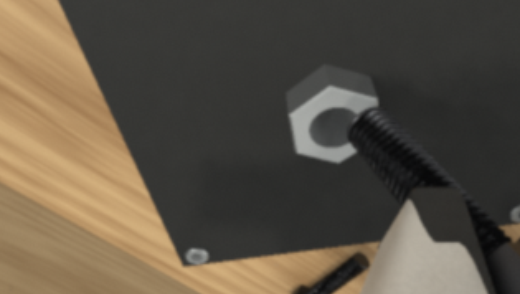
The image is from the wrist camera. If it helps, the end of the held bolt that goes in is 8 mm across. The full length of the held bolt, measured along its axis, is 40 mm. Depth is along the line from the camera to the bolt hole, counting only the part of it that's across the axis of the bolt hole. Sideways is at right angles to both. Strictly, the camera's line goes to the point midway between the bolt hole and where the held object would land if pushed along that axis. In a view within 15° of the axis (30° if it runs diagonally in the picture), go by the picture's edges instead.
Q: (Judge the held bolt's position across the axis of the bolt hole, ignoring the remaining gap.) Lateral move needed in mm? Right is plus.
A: -5.4 mm

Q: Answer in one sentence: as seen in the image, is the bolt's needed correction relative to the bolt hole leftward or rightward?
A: Its needed correction is leftward.

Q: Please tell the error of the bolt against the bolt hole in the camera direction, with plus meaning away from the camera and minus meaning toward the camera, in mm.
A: -5.4 mm

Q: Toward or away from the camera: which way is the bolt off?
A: Toward the camera

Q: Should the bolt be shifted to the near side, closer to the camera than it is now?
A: No

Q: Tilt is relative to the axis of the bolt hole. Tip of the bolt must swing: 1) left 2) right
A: 2
